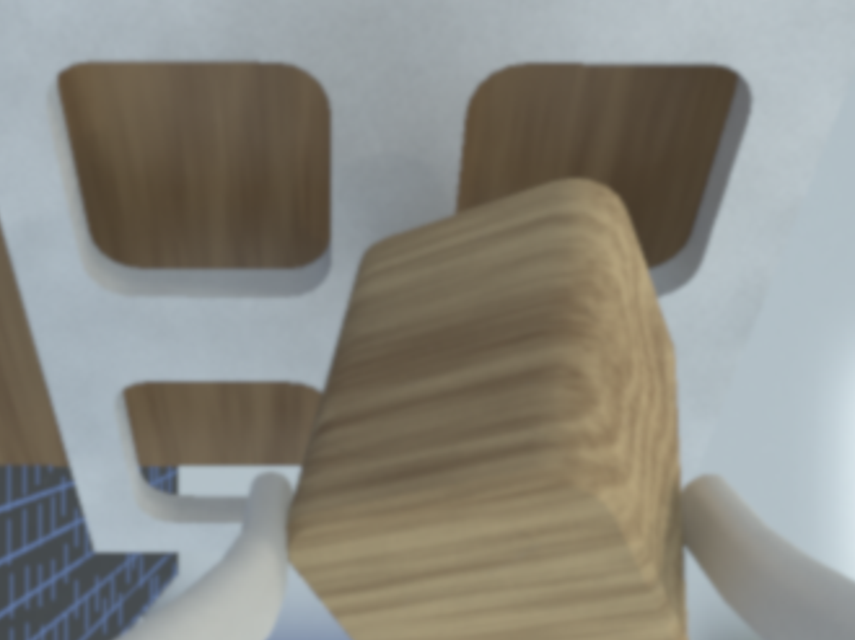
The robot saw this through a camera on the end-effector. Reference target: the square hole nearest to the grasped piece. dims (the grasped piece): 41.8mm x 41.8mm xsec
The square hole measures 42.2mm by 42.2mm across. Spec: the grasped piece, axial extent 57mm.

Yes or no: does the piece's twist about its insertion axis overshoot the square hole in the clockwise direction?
No
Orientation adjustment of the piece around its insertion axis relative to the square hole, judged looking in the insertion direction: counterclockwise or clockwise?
clockwise
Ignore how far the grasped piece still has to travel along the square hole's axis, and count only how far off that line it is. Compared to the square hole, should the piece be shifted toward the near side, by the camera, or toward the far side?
Toward the near side, 8.4 mm.
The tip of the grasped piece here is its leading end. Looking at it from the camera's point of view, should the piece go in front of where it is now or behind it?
front
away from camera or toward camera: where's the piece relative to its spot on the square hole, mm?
away from camera, 8.4 mm
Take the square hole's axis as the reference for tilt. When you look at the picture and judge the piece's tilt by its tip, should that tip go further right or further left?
The tip should go further left.
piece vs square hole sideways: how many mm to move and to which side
15.0 mm, right
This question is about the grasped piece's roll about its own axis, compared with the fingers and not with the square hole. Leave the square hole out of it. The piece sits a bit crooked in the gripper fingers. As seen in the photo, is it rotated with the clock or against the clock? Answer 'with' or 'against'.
against
